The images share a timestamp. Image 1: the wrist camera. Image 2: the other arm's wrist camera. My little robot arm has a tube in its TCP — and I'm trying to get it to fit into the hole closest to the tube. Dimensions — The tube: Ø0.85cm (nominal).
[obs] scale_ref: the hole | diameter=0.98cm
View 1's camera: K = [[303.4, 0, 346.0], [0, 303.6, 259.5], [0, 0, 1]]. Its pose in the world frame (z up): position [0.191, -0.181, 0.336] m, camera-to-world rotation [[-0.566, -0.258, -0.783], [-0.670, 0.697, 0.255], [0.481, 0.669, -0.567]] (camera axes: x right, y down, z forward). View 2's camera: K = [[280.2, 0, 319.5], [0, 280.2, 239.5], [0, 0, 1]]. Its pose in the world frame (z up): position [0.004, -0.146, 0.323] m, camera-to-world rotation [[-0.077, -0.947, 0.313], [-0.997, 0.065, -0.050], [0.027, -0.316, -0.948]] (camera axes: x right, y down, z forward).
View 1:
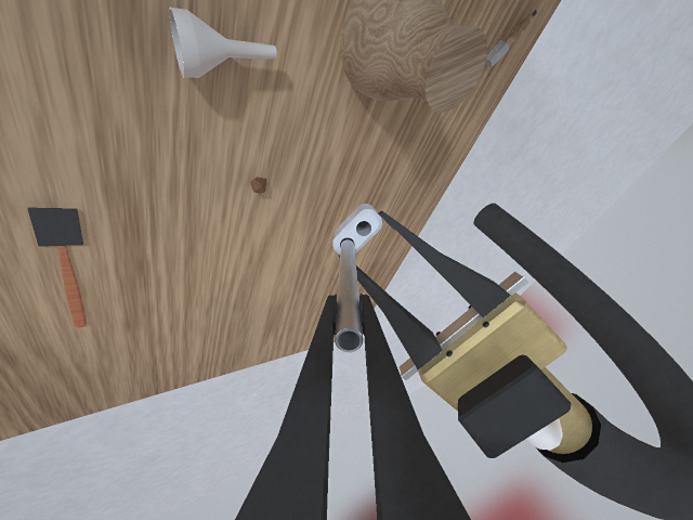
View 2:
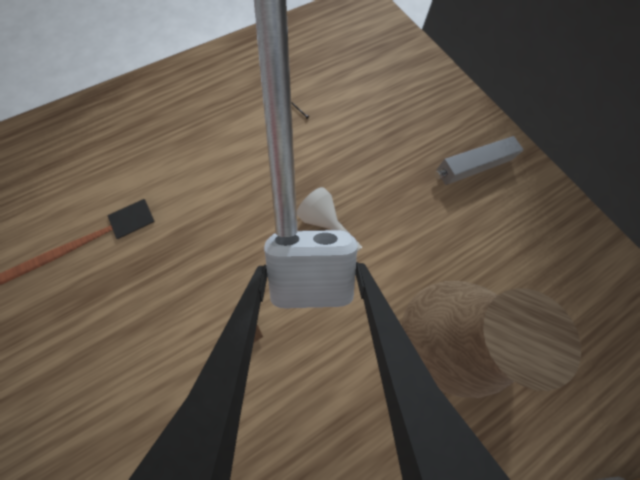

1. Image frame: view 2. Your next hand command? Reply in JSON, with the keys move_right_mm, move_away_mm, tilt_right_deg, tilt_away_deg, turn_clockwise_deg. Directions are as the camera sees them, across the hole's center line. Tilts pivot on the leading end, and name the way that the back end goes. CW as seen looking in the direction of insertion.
{"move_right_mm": 0.0, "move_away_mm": 0.0, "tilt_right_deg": 0, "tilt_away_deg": 0, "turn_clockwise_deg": 0}
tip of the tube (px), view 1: (347, 246)
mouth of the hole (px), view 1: (347, 245)
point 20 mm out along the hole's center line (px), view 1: (347, 254)
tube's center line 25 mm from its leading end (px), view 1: (347, 258)
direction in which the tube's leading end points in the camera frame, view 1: [0.00, -0.31, 0.95]
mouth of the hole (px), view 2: (287, 239)
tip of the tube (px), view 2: (286, 231)
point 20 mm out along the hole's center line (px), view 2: (283, 190)
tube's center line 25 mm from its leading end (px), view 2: (282, 166)
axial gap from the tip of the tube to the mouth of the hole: 0.0033 m
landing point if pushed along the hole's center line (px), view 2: (287, 239)
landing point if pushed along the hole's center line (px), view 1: (347, 245)
